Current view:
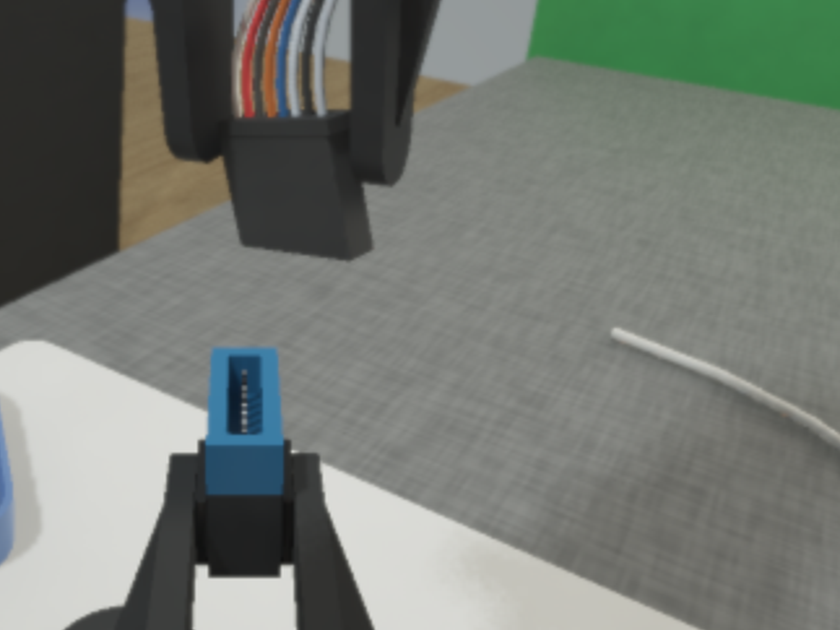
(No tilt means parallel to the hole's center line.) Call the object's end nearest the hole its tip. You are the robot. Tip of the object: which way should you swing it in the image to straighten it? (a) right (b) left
b

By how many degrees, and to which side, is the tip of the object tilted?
12° to the right

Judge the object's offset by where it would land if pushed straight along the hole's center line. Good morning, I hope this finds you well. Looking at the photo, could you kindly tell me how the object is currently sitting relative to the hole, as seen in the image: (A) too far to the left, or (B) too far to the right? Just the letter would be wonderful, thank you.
B

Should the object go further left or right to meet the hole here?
left

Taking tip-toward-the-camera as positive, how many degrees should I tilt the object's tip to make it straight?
-6 degrees

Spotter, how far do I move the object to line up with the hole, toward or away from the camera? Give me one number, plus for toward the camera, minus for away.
-5.9 mm
